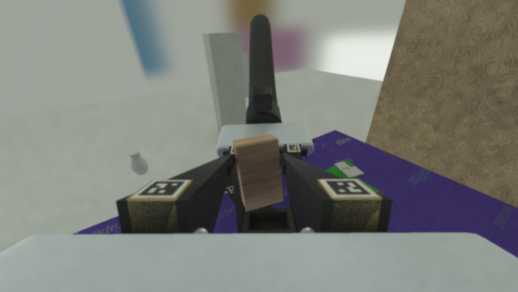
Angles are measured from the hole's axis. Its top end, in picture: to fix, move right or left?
right

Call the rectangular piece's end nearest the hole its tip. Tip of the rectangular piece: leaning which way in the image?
Right

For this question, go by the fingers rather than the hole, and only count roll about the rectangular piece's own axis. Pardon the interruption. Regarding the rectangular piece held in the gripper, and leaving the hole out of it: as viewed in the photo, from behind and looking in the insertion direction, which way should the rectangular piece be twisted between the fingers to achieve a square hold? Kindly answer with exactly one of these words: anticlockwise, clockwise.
clockwise

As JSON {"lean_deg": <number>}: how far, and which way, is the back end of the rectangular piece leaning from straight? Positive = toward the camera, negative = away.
{"lean_deg": -11}

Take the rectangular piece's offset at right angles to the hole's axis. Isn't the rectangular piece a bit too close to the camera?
No

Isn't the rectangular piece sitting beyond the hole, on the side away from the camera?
Yes

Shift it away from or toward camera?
Toward

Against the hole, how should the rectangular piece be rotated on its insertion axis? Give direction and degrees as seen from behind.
Clockwise 17°

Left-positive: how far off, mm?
5.6 mm

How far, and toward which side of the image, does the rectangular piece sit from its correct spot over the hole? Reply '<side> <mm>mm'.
left 5.6mm
